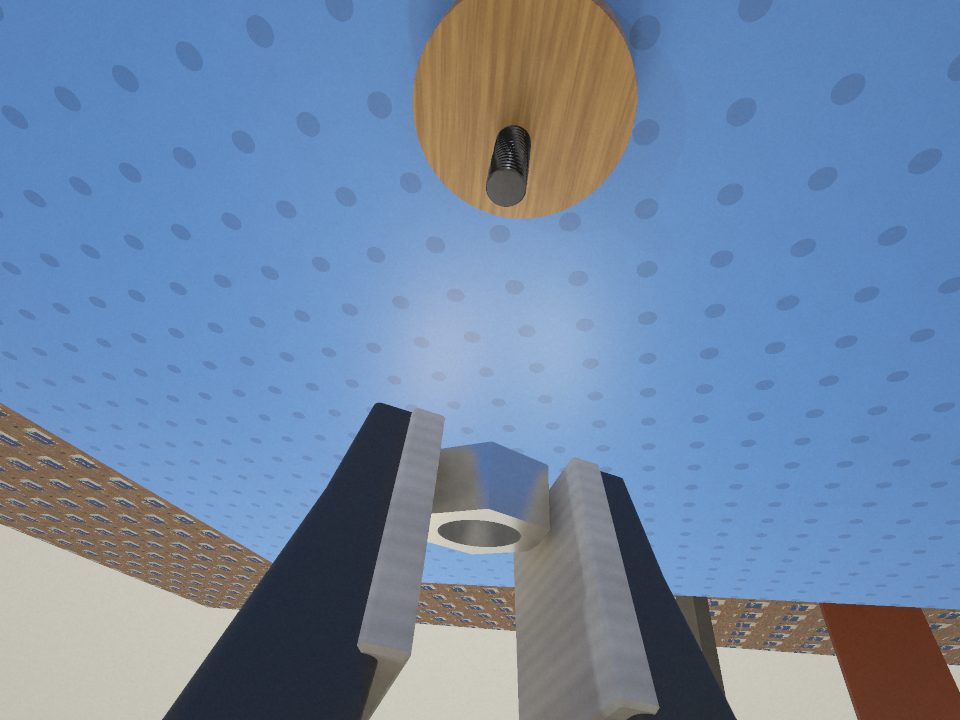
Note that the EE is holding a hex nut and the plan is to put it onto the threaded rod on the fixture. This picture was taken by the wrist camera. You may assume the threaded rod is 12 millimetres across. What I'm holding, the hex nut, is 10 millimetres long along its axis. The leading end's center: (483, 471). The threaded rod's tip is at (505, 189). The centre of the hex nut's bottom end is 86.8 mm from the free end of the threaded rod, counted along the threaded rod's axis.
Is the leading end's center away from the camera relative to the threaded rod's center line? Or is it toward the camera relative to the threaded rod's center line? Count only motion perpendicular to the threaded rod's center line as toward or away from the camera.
away

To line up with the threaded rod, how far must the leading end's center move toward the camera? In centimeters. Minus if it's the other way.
+0.27

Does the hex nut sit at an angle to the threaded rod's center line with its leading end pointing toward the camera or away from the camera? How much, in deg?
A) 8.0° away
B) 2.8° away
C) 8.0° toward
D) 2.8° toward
D

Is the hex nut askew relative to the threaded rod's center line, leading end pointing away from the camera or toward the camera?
toward

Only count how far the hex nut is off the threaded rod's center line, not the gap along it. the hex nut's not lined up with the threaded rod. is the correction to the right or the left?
to the left

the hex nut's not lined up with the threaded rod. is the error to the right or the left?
to the right

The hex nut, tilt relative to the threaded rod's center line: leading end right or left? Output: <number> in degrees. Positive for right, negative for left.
-3.1

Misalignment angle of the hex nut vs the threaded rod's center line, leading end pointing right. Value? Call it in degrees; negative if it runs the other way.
-3.1

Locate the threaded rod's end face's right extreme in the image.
(525, 191)

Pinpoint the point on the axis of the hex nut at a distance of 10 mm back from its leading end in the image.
(479, 533)

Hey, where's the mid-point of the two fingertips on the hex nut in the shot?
(482, 484)

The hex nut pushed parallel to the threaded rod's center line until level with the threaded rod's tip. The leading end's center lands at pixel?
(517, 199)

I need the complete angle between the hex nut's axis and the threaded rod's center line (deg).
4.2°
